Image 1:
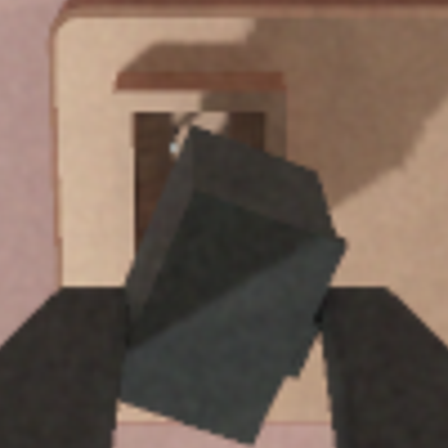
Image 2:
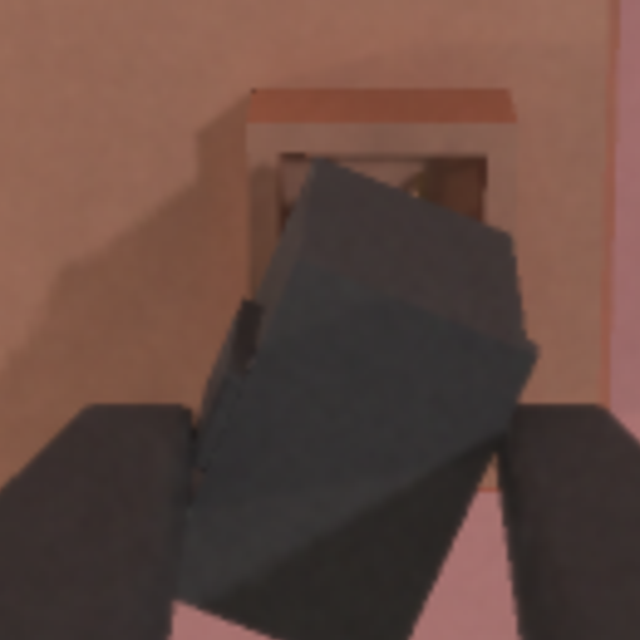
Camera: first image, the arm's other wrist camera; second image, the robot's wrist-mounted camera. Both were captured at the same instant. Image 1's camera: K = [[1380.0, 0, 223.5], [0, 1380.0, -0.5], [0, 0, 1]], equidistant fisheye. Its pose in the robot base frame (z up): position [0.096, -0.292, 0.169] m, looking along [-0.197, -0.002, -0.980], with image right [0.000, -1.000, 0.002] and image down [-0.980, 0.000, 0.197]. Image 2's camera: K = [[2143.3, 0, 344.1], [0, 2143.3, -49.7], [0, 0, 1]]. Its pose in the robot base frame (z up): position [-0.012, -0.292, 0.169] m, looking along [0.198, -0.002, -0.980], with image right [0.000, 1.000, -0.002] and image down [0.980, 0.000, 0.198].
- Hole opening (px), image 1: (199, 202)
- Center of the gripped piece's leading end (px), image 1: (217, 232)
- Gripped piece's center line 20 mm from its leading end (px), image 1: (223, 308)
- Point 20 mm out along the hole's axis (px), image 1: (196, 270)
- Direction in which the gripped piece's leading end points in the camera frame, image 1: [-0.03, -0.20, 0.98]
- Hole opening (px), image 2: (382, 295)
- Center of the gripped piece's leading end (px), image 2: (355, 328)
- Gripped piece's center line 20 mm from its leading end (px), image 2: (345, 451)
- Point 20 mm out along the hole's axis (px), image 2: (387, 407)
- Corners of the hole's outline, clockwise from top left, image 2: (278, 153), (486, 153), (482, 433), (280, 433)
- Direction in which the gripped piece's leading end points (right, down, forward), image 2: [0.03, -0.20, 0.98]
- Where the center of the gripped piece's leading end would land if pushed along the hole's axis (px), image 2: (355, 287)
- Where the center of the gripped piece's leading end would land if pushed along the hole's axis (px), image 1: (217, 207)
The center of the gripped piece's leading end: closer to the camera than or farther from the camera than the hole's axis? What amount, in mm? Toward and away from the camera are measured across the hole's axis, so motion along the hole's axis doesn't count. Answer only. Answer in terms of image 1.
Farther, 0.6 mm
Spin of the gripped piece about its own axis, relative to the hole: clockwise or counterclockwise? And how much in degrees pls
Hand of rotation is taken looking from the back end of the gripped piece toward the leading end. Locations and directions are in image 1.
Clockwise, 22°
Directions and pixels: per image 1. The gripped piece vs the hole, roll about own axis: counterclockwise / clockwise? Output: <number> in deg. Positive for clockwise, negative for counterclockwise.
+22
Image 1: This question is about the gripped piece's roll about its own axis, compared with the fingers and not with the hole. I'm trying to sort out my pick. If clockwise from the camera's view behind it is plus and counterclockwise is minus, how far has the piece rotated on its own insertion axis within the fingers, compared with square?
22°
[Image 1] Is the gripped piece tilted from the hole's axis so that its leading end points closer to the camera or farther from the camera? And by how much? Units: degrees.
0°
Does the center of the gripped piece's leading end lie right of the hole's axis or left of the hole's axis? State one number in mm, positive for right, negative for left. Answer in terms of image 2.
-2.0
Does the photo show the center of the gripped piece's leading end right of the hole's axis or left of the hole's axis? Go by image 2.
Left
